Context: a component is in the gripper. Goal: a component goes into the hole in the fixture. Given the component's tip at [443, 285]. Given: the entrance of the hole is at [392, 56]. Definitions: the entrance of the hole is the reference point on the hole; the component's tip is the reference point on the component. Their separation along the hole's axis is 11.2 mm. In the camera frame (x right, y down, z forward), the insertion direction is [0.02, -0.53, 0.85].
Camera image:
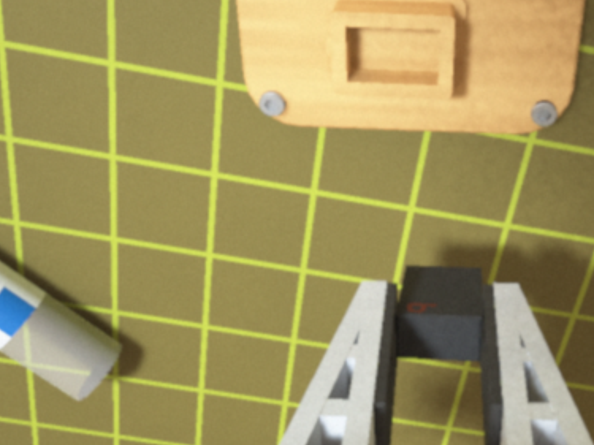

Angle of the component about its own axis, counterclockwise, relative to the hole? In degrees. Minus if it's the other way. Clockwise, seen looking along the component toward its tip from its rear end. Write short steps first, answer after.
Across its tip, its midline runs from [408, 284] to [478, 287]
Matched to the hole, that would run from [408, 283] to [478, 287]
So it's rolled about 1° counterclockwise
So: 1
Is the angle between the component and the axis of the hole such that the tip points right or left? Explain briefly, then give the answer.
Tip at [443, 285]
20 mm back along its center line: [438, 331]
If it were straight, that would be at [442, 353]
The difference has a component of 5.3 px left
At about 5.67 px/mm, that's 5.3 / 5.67 = 0.9 mm
Its rear end leans asin(0.9 / 20) = 3° that way, so its tip points right
So: right
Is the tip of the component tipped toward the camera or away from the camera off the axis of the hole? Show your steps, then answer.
Tip at [443, 285]
20 mm back along its center line: [438, 331]
If it were straight, that would be at [442, 353]
The difference has a component of 19.6 px toward the camera
At about 4.35 px/mm, that's 19.6 / 4.35 = 4.5 mm
Its rear end leans asin(4.5 / 20) = 13° that way, so its tip points away from the camera
So: away
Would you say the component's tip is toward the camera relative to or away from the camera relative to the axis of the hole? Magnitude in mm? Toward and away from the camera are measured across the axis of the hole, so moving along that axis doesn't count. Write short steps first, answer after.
Tip at [443, 285], hole at [392, 56]
Gap along the axis ≈ 11.2 mm
Pushed straight in, it lands at [444, 253]
Its miss has a component of 191.7 px away from the camera
Scale that way ≈ 4.5 px/mm
Offset = 191.7 / 4.5 = 42.6 mm
So: away, 42.6 mm
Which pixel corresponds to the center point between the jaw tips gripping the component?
[439, 319]
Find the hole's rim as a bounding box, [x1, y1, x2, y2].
[345, 26, 440, 85]
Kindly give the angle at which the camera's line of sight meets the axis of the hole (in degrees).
22 deg
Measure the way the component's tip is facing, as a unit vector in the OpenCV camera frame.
[0.05, -0.32, 0.95]
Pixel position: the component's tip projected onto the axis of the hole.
[388, 80]
